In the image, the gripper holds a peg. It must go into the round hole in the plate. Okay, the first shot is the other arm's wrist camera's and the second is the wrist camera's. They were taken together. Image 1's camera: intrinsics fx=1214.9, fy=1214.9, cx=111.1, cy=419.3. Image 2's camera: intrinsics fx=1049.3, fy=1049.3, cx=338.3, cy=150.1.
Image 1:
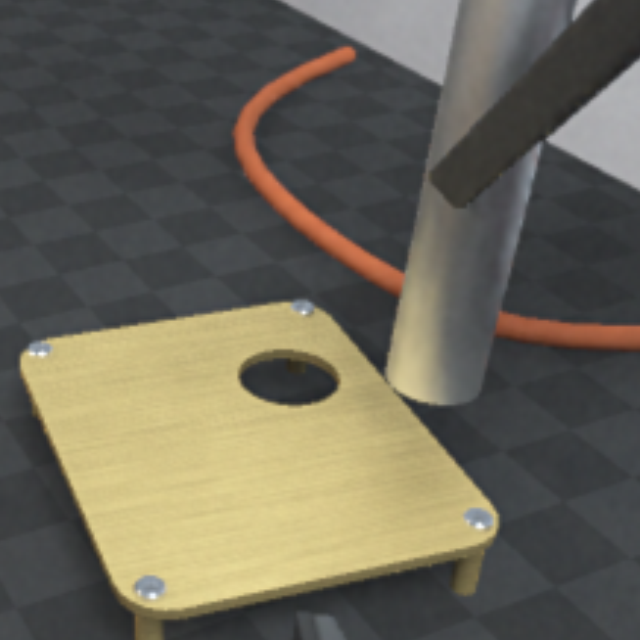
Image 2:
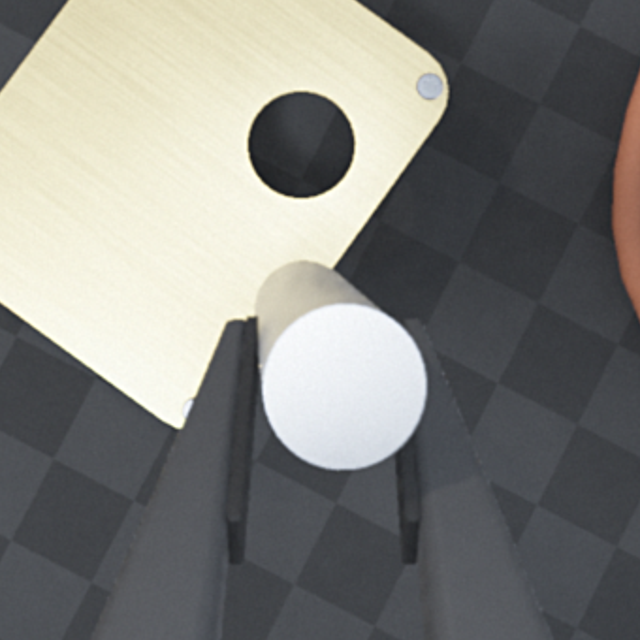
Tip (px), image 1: (432, 380)
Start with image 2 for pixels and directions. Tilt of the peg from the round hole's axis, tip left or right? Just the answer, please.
Left
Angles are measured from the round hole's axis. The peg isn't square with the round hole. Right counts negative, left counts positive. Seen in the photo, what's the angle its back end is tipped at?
-5°
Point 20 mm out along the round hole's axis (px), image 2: (299, 140)
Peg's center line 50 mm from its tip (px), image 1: (485, 144)
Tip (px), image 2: (303, 309)
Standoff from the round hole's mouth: 0.0120 m
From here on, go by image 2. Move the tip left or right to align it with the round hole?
Left
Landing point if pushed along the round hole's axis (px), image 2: (304, 303)
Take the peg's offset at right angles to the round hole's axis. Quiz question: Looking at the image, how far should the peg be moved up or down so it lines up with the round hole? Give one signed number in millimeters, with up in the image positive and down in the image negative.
+32.5 mm
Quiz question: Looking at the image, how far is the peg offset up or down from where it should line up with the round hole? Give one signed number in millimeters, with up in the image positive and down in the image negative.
-32.5 mm
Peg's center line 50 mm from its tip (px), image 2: (324, 348)
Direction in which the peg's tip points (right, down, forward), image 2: [-0.09, 0.04, 0.99]
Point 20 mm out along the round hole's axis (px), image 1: (296, 299)
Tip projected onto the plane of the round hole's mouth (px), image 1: (424, 427)
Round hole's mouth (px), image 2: (301, 144)
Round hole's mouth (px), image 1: (288, 376)
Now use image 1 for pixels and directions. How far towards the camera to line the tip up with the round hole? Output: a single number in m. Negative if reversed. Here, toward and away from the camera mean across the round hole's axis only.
-0.0125
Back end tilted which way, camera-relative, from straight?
Away from the camera.
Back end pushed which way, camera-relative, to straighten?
Toward the camera.
